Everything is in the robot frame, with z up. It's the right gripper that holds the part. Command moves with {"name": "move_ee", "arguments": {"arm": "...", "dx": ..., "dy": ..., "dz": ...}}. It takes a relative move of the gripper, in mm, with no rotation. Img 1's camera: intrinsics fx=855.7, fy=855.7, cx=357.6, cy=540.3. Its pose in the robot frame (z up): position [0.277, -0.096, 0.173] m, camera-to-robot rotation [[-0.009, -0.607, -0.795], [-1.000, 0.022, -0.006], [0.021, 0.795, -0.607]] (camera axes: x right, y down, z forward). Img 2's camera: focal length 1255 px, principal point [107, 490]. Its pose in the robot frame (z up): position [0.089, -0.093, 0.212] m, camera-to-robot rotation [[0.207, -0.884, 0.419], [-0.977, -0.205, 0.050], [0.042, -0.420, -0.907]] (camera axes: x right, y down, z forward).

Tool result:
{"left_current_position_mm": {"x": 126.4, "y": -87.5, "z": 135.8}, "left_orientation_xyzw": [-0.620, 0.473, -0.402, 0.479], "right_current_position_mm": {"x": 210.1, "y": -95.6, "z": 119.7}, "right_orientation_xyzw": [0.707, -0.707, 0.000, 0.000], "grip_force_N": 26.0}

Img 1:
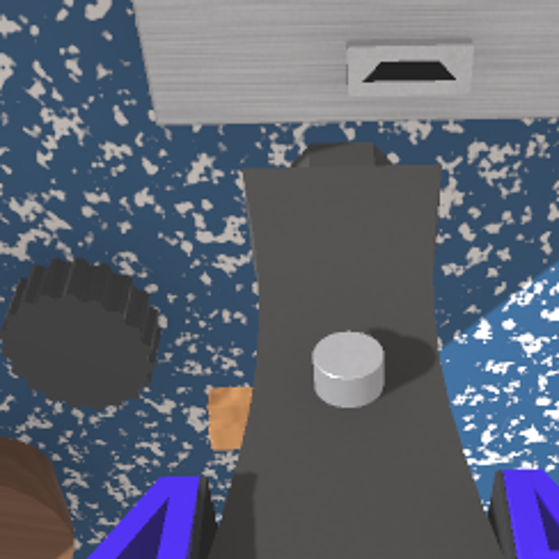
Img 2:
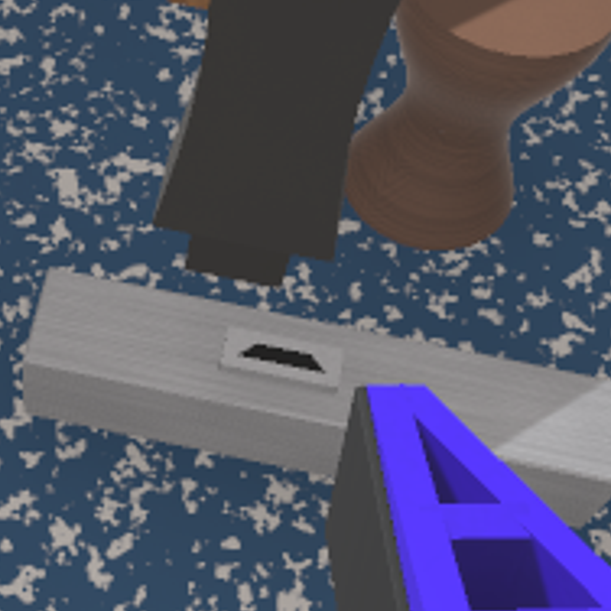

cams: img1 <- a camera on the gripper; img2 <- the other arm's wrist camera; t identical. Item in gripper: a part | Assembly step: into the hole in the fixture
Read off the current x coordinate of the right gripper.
210.1
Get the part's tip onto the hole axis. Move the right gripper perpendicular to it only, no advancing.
{"name": "move_ee", "arguments": {"arm": "right", "dx": 1.2, "dy": -11.8, "dz": 0.0}}
